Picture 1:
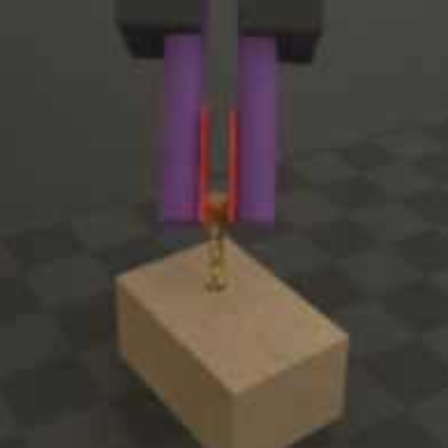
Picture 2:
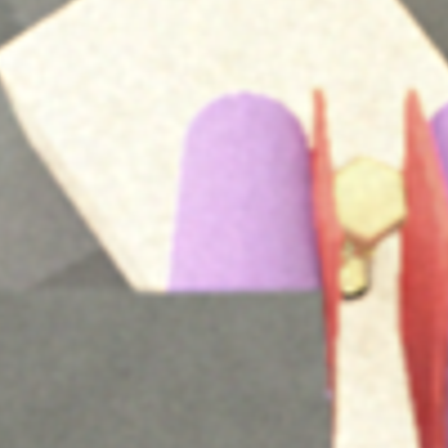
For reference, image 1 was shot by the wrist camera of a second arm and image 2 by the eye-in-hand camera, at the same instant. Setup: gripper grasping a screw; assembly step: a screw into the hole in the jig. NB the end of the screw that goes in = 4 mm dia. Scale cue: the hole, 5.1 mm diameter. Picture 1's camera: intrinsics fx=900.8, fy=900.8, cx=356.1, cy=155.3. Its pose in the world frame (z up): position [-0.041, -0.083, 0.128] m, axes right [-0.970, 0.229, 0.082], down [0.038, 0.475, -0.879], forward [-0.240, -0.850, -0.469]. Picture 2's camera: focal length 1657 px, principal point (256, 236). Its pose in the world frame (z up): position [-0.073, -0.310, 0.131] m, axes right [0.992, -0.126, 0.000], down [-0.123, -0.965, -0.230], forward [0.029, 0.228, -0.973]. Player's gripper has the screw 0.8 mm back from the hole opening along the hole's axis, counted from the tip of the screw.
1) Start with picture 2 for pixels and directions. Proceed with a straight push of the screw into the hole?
Yes. It's lined up and straight, so push it straight in.
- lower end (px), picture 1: (216, 283)
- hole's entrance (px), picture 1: (216, 285)
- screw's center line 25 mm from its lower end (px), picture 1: (217, 203)
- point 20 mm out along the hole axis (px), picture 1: (217, 221)
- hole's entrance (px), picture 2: (348, 275)
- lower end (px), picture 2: (348, 270)
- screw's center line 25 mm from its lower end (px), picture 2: (365, 202)
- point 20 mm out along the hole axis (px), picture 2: (361, 224)
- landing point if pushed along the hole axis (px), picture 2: (347, 272)
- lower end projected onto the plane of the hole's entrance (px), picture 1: (216, 286)
